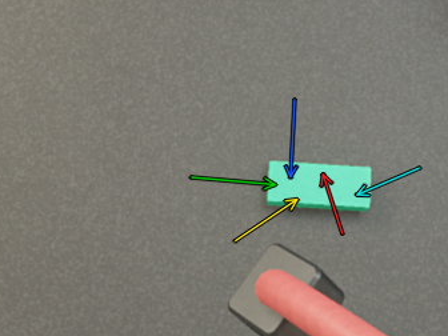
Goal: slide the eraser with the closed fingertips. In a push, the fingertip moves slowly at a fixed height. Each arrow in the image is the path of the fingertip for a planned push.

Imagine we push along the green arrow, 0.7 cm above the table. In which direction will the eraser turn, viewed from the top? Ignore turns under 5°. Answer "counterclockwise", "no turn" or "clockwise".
no turn
